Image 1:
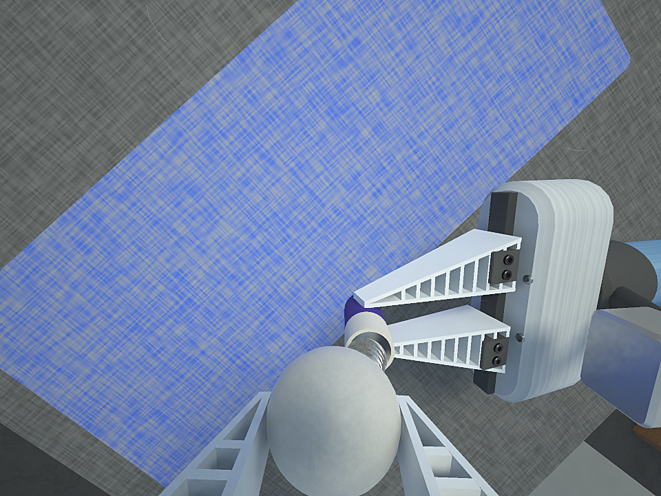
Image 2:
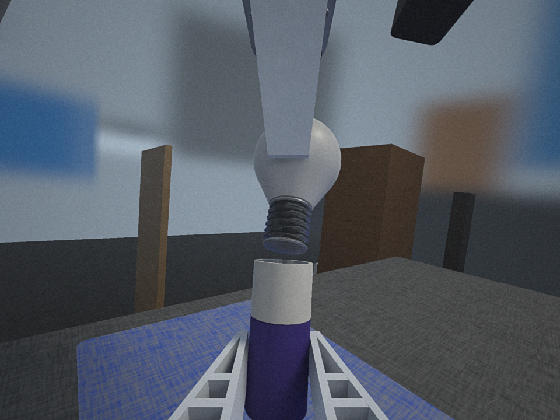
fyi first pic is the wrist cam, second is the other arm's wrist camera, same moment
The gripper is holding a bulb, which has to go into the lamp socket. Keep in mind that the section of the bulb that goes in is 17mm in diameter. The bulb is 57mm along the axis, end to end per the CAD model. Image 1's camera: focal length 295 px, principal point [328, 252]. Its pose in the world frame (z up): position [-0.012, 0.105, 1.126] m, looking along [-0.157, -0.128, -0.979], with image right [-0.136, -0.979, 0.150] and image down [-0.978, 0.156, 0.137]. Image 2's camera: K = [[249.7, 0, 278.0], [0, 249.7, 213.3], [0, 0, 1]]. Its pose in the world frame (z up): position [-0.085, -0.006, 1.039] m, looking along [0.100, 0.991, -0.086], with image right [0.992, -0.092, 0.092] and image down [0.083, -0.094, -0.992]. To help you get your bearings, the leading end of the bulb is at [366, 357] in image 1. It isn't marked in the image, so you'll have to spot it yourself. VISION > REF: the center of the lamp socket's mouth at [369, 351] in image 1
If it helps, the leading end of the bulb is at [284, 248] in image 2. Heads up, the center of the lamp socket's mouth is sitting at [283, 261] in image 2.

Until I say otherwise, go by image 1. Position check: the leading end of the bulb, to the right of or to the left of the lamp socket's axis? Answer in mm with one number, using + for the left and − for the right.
1.5

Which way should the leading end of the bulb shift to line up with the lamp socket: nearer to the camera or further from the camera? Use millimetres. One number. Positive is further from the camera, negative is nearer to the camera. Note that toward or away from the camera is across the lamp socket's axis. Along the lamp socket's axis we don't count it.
0.4

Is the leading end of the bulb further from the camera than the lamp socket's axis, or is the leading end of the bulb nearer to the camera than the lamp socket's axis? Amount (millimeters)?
0.4 mm nearer

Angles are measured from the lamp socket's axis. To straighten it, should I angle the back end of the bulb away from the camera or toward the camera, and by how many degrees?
Away from the camera, 8 degrees

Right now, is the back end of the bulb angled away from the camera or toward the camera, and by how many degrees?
Toward the camera, 8 degrees
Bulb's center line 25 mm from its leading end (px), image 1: [348, 389]
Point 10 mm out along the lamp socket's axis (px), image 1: [372, 365]
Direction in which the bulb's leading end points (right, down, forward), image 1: [0.36, -0.09, 0.93]
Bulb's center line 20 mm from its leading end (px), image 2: [291, 199]
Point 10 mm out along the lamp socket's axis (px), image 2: [285, 233]
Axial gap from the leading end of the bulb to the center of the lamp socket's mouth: 4.6 mm
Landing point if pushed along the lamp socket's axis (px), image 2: [283, 261]
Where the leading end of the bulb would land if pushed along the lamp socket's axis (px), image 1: [366, 351]

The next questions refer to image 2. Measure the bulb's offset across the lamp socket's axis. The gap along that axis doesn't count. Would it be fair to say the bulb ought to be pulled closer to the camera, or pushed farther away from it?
pulled

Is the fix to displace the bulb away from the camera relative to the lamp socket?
No
